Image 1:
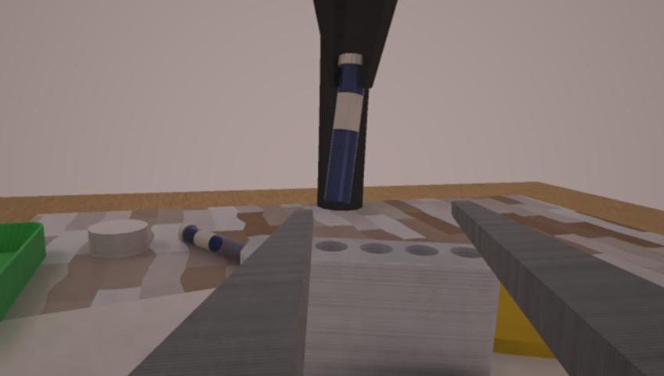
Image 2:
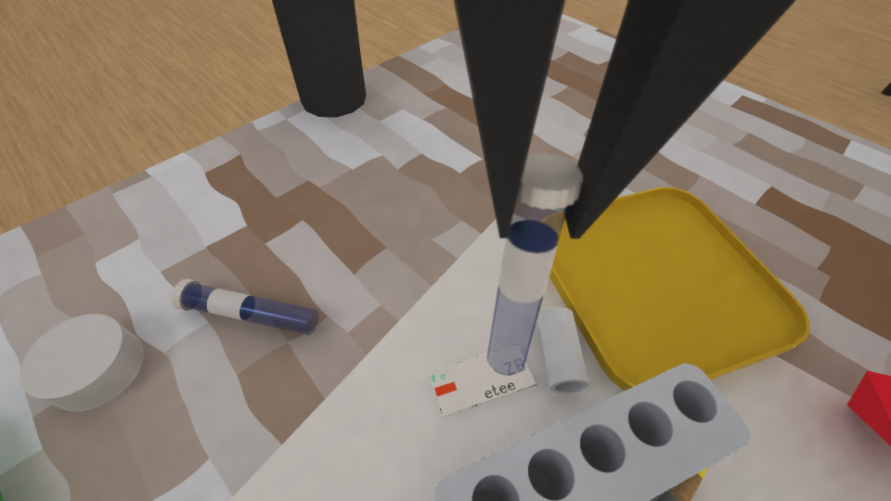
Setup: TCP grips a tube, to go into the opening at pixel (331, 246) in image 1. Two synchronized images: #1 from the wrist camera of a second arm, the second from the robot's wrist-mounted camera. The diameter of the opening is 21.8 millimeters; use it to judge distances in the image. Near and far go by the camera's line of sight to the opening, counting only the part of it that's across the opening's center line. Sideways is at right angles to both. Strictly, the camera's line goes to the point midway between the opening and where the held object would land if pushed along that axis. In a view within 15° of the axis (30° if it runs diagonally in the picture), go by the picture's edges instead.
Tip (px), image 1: (336, 201)
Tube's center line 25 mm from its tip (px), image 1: (341, 169)
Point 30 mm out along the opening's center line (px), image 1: (333, 201)
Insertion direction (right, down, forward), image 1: [-0.03, 0.98, 0.19]
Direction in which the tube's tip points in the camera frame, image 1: [-0.13, 0.99, 0.02]
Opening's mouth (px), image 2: (551, 473)
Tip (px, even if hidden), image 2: (505, 359)
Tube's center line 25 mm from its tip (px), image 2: (512, 328)
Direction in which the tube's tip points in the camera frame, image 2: [-0.03, 0.75, 0.66]
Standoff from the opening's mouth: 18.1 mm
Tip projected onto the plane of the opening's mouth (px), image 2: (501, 372)
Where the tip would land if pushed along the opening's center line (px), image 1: (336, 224)
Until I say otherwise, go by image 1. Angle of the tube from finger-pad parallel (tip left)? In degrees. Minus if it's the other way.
+0.8
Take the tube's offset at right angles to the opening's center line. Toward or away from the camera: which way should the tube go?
Toward the camera
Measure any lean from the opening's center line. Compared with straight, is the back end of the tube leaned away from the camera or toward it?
Away from the camera
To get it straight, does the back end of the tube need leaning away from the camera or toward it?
Toward the camera
